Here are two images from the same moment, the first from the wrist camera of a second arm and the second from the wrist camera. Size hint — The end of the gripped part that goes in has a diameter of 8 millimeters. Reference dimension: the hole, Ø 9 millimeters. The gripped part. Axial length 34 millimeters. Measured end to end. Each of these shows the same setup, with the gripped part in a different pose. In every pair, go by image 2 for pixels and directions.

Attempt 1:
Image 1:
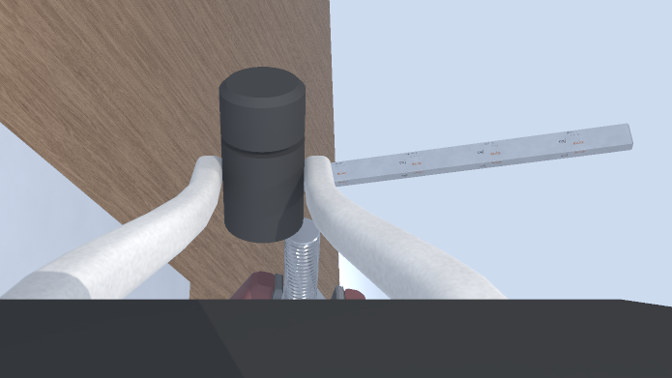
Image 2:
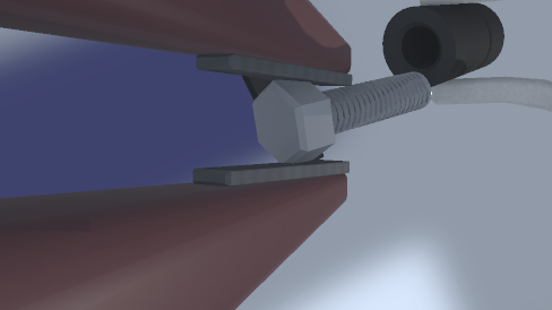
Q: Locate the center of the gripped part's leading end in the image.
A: [417, 90]

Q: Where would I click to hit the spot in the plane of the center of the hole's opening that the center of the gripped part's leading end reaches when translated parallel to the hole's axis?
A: [423, 87]

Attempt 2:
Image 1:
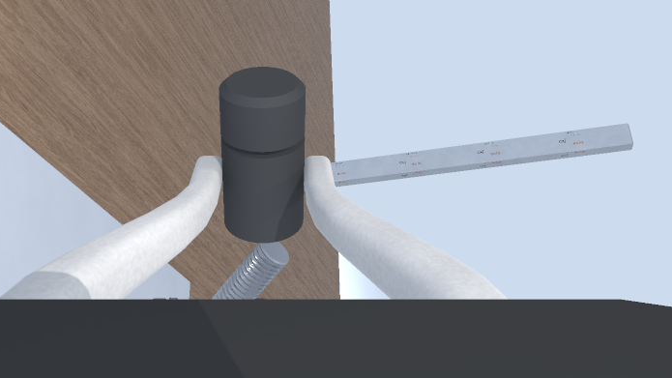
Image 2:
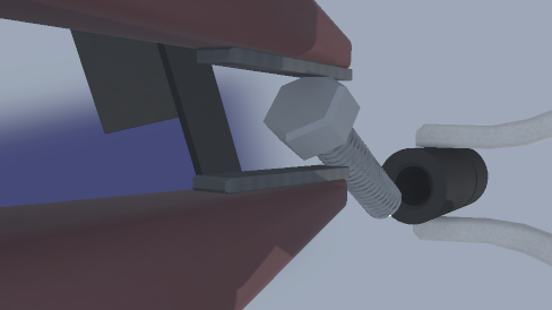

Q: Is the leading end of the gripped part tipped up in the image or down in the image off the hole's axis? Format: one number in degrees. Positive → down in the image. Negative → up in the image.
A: 34

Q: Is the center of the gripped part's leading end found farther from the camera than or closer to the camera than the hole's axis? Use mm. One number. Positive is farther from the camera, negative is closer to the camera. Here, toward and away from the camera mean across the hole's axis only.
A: 2.3

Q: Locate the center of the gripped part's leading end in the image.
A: [384, 202]

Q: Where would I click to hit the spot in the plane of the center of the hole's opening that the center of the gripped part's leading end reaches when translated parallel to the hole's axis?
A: [404, 197]

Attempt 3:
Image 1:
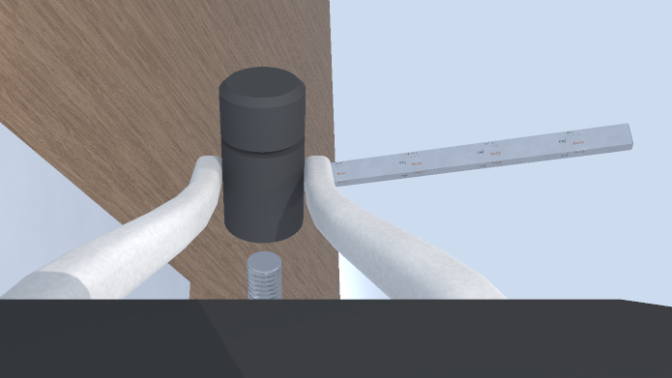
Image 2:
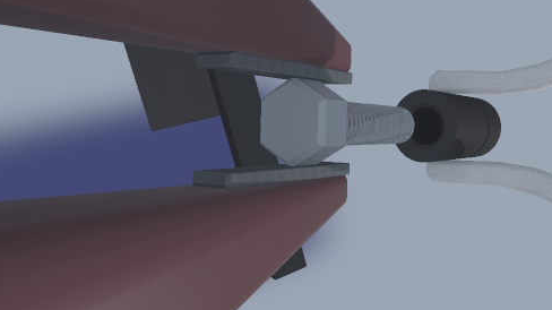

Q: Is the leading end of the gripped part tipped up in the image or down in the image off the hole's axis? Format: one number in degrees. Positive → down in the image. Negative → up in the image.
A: 0

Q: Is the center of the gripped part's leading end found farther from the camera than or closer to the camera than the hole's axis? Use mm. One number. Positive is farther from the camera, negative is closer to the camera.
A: 0.0

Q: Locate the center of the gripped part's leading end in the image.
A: [398, 125]

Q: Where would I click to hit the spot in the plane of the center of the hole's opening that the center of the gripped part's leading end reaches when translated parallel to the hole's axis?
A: [423, 125]

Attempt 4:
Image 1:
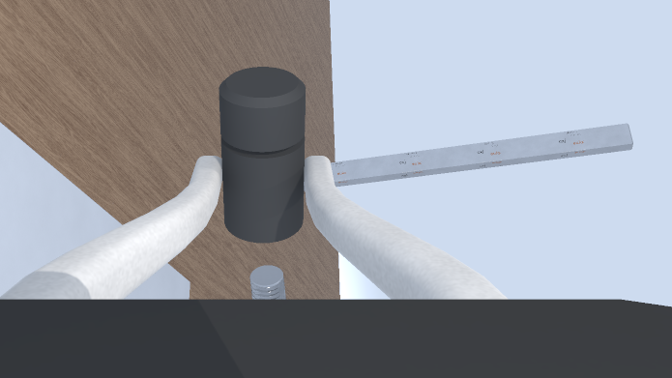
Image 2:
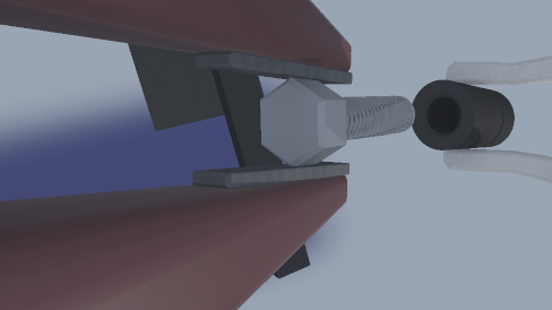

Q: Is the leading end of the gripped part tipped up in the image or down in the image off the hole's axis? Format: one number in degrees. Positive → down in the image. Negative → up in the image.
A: -4

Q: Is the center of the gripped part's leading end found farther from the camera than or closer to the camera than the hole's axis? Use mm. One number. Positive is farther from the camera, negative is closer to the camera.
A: 1.9

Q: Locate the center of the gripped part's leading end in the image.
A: [399, 114]

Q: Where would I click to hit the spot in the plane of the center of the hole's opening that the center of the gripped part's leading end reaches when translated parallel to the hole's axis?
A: [434, 116]
